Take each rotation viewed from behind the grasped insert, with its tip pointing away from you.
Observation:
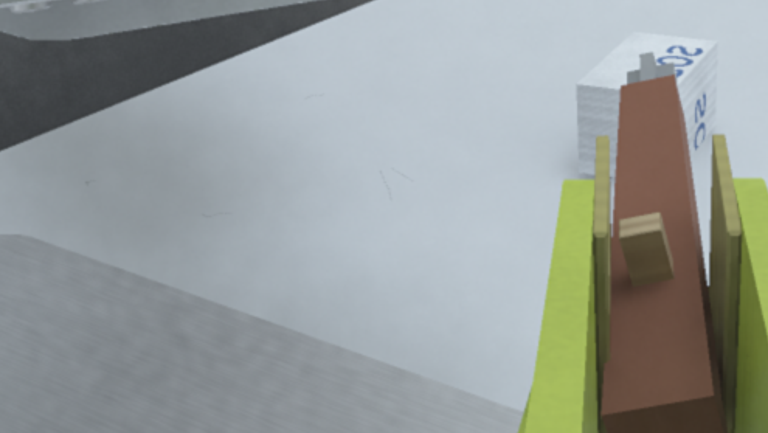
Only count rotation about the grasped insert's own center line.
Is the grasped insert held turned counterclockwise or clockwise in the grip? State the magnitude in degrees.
12.5° counterclockwise
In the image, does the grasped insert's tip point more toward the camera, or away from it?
Away
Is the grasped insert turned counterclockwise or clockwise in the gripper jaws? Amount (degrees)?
12.5° counterclockwise
